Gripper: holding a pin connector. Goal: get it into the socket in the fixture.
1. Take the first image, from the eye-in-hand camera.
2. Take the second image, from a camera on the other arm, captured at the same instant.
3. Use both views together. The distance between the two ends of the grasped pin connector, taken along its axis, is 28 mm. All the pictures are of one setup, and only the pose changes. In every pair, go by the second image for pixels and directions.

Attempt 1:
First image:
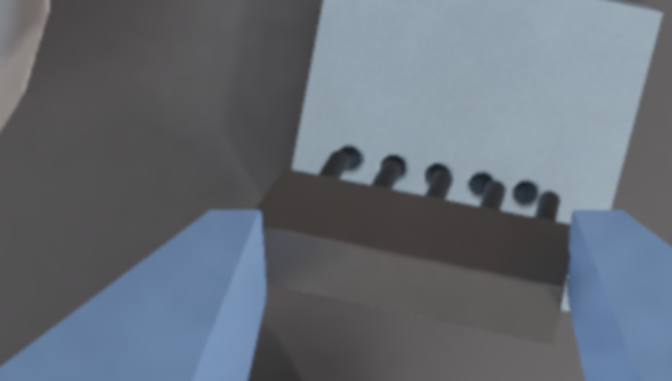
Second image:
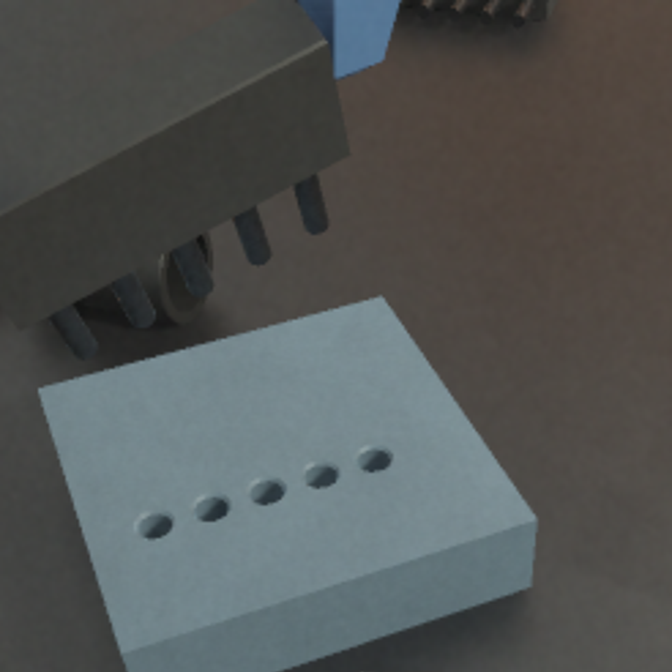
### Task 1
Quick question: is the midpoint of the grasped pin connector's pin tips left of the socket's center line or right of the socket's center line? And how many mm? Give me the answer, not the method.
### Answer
3.4 mm left
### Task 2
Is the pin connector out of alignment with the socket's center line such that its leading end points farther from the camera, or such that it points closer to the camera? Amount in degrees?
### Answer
19 degrees farther
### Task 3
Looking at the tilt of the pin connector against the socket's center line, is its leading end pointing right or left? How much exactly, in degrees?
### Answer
8 degrees right
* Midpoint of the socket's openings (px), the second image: (266, 490)
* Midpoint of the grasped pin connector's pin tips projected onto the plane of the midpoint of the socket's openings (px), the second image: (236, 462)

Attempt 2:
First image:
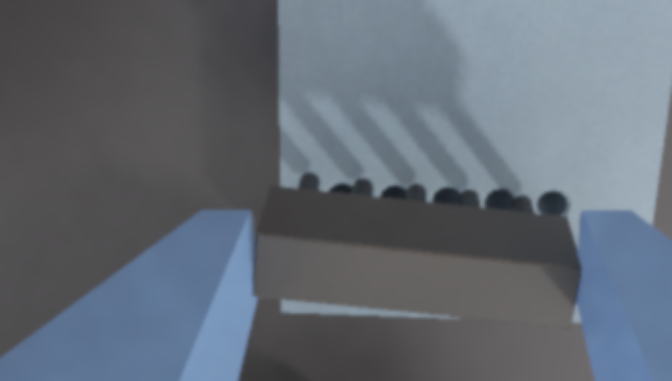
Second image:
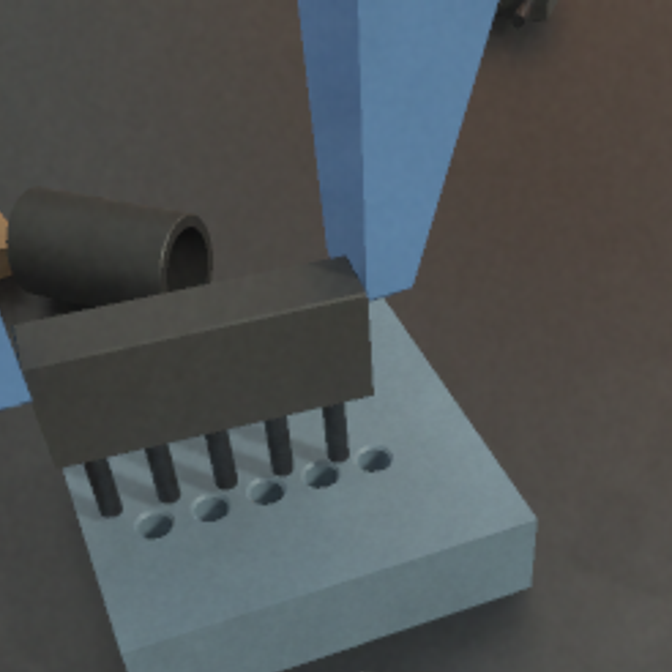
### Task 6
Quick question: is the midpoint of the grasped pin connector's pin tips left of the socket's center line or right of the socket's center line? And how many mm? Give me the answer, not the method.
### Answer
5.1 mm left
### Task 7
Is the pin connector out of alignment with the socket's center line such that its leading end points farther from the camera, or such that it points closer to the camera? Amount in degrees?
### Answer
0 degrees
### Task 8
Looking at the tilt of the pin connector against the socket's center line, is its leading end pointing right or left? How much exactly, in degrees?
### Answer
0 degrees
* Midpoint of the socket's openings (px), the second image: (266, 490)
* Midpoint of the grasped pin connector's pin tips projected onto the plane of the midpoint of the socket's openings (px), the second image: (228, 490)

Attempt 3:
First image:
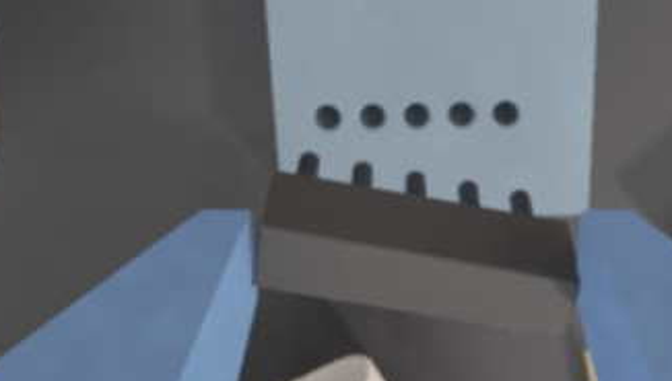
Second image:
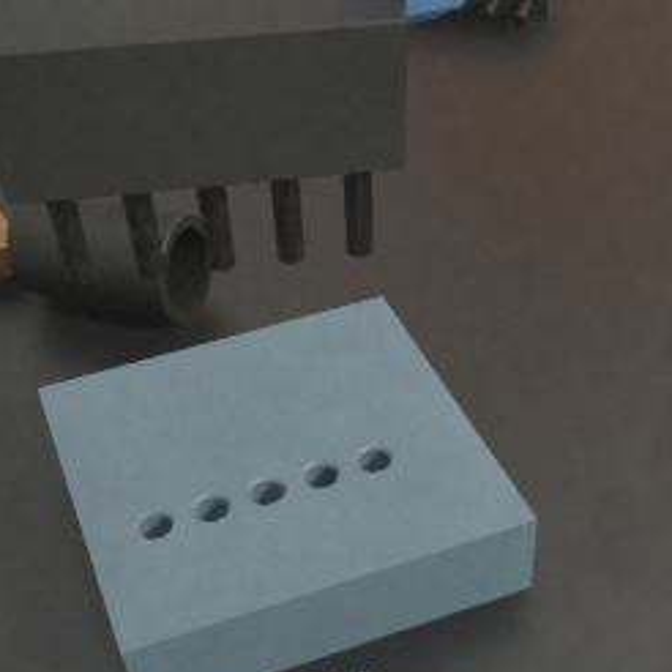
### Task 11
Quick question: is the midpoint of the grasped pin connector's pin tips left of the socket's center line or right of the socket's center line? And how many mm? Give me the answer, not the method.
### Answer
0.5 mm left
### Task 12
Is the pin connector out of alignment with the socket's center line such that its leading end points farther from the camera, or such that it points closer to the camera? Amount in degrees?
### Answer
5 degrees farther
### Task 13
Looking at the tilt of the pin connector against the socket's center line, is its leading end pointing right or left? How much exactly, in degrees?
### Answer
1 degree left
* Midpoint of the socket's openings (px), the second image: (266, 490)
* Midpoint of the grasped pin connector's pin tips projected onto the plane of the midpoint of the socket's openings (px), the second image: (261, 480)

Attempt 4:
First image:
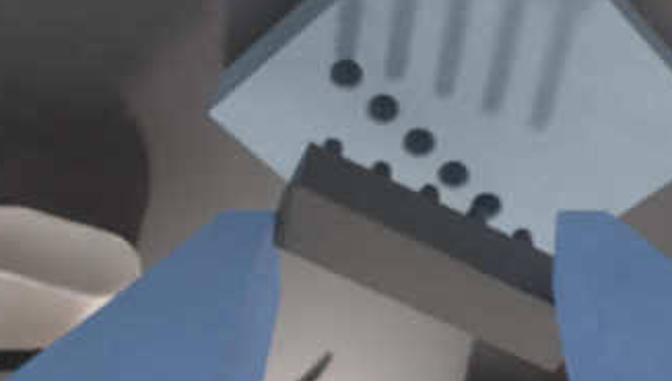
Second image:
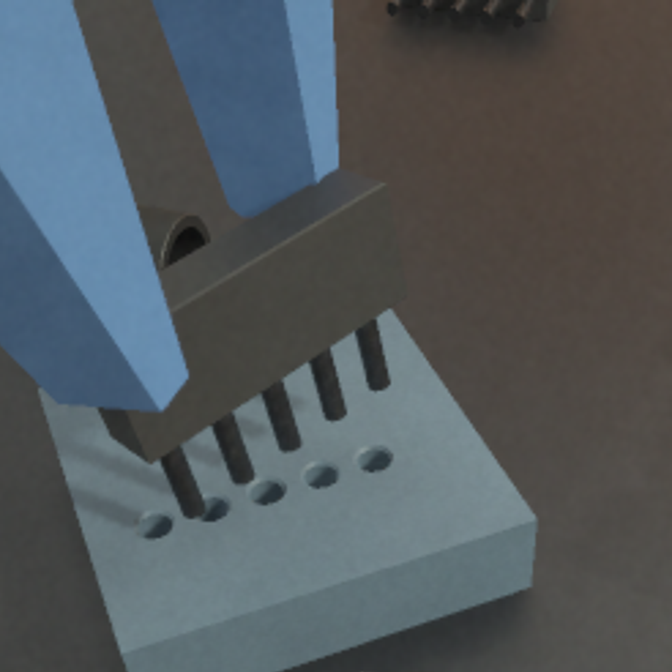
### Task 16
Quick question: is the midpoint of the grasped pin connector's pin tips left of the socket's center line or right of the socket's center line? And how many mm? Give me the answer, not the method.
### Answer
4.2 mm right
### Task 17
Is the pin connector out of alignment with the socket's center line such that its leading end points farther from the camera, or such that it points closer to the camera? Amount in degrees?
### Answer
6 degrees closer
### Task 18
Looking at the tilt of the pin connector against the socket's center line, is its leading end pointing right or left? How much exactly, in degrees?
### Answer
8 degrees right
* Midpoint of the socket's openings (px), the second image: (266, 490)
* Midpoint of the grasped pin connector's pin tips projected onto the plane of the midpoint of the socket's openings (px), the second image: (296, 489)
